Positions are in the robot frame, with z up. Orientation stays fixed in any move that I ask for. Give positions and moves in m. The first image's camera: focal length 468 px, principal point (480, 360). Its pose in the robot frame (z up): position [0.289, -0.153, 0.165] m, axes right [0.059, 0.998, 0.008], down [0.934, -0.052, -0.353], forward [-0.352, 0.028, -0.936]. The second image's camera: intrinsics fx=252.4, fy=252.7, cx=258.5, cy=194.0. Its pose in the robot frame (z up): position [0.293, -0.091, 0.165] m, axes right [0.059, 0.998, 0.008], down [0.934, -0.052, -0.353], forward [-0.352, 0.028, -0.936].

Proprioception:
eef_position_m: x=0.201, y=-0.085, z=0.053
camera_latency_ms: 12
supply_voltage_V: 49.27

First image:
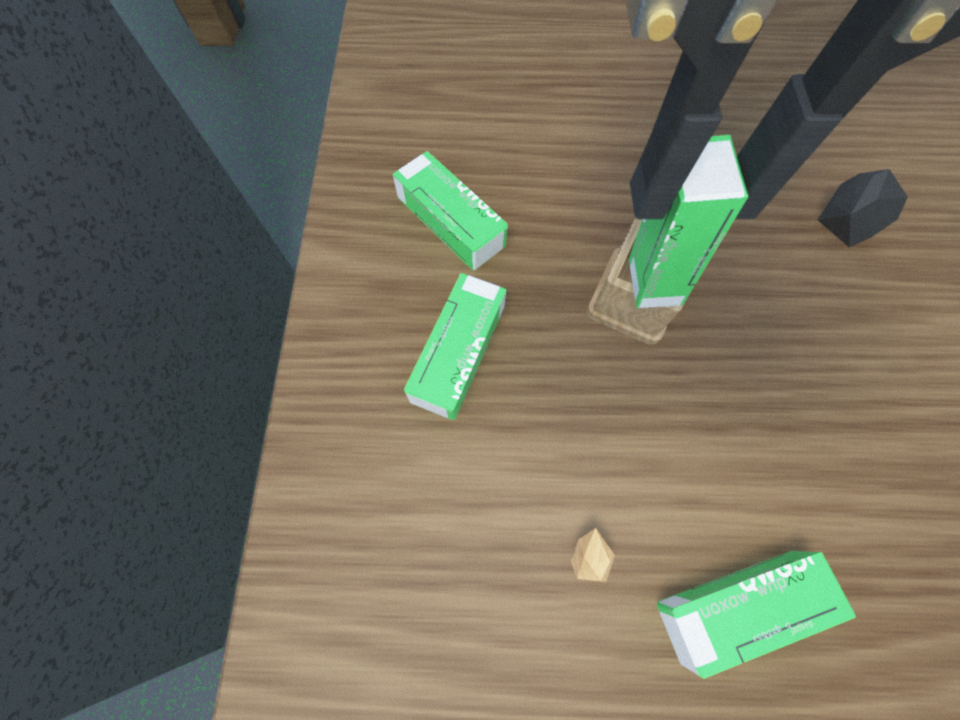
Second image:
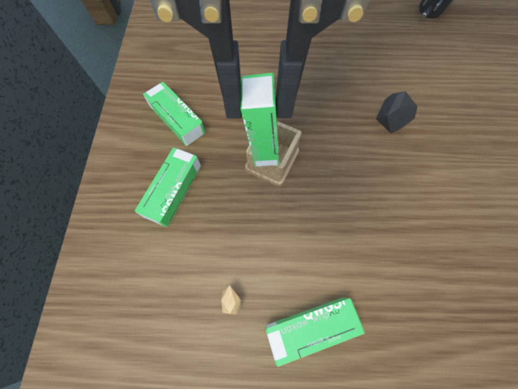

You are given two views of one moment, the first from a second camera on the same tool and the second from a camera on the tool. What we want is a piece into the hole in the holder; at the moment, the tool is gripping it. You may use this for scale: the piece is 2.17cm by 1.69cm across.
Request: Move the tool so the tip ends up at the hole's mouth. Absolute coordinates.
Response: x=0.186, y=-0.078, z=0.045
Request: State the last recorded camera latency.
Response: 12 ms
